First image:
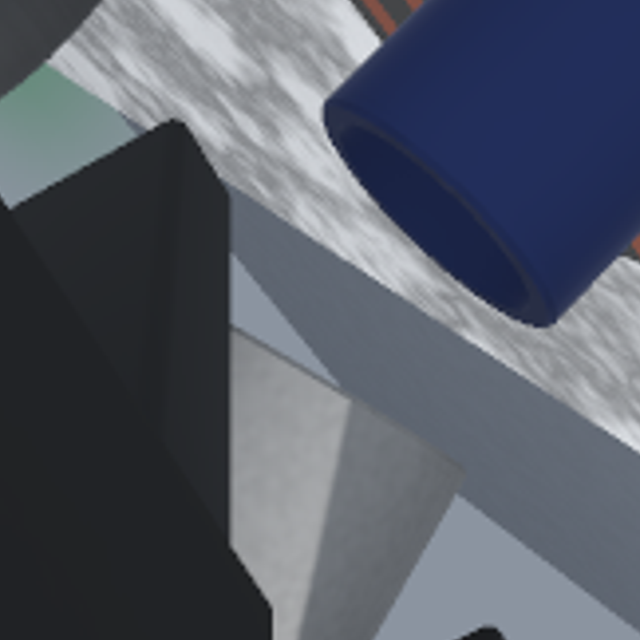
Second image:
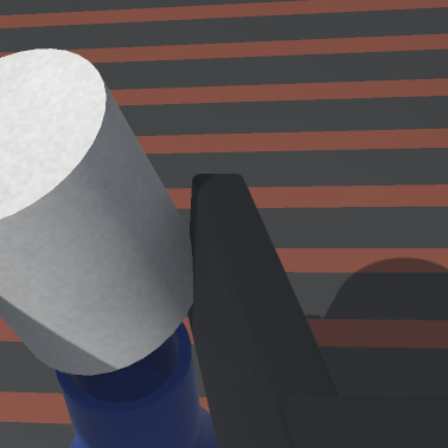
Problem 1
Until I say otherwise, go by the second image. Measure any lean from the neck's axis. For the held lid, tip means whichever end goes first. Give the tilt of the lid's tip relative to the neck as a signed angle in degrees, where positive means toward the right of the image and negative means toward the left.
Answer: +15°
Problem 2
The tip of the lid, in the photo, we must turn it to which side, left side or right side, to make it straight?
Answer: left
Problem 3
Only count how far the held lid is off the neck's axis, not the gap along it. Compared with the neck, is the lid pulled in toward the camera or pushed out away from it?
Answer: Pushed out
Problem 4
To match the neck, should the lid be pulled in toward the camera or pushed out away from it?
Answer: Pulled in
